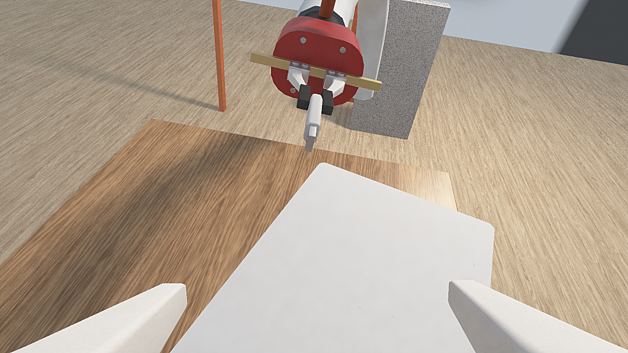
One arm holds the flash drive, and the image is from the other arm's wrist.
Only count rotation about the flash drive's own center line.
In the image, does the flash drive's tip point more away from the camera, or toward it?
toward
